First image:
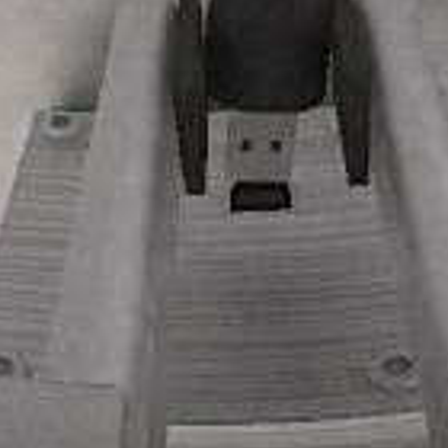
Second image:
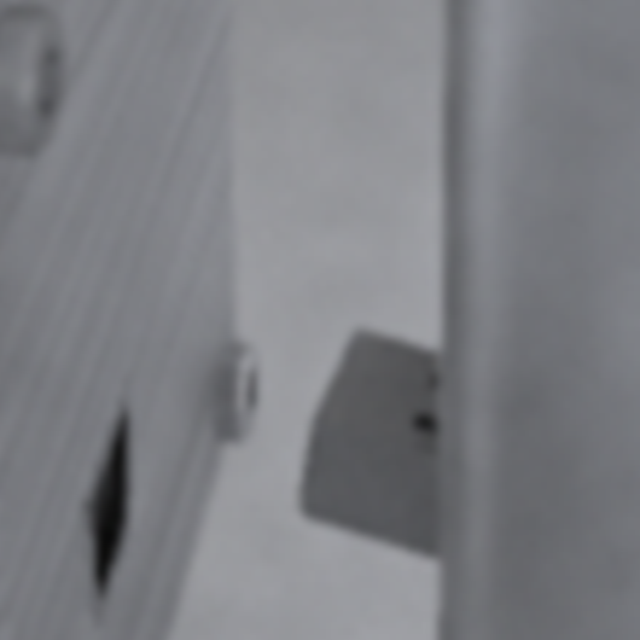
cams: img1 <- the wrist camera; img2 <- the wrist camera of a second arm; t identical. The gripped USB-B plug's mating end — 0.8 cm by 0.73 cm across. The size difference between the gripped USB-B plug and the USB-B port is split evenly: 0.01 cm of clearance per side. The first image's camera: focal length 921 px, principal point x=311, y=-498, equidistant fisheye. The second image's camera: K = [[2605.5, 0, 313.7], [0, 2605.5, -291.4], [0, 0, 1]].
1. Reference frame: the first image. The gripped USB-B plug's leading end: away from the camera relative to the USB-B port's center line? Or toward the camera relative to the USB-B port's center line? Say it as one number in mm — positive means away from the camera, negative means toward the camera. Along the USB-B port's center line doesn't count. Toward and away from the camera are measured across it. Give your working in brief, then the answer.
The first image: leading end at x=256, y=167, USB-B port at x=260, y=193
The second image: leading end at x=323, y=426, USB-B port at x=110, y=509
Let g be the gap along the axis, d the offset away from the first image's camera, and s the offset to the right in the first image
s ≈ -0.1 mm
In the first image it looks 3.6 mm out along the axis: 0.72 g + 0.69 d = 3.6
In the second image it looks 10.5 mm out along the axis: 0.98 g + 0.14 d - 0.15 s = 10.5
Solving: g = 11.7 mm, d = -7.0 mm
So: -7.0

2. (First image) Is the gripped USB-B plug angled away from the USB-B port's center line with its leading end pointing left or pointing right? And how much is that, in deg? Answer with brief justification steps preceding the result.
Leading end at x=256, y=167
20 mm back along its center line: x=268, y=34
If it were straight, that would be at x=247, y=46
The difference has a component of 22.6 px right
At about 8.51 px/mm, that's 22.6 / 8.51 = 2.7 mm
Its rear end leans asin(2.7 / 20) = 8° that way, so its leading end points left
So: Left, 8°

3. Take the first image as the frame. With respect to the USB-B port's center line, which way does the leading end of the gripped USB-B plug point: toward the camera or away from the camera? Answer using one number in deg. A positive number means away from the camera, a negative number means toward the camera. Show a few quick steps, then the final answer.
Leading end at x=256, y=167
20 mm back along its center line: x=268, y=34
If it were straight, that would be at x=247, y=46
The difference has a component of 13.6 px away from the camera
At about 4.56 px/mm, that's 13.6 / 4.56 = 3.0 mm
Its rear end leans asin(3.0 / 20) = 9° that way, so its leading end points toward the camera
So: -9
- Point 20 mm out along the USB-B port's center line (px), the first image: x=251, y=87
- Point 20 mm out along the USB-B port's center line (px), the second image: x=483, y=547
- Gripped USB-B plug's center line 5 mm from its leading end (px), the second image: x=416, y=455
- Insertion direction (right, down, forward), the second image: [-0.99, -0.05, 0.15]
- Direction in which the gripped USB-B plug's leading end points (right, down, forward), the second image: [-0.95, -0.24, 0.21]
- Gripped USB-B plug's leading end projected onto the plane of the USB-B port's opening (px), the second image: x=105, y=406
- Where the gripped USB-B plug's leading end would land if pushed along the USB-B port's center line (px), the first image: x=261, y=226

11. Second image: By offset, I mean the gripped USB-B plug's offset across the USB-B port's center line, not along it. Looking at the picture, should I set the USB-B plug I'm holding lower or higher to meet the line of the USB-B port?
lower
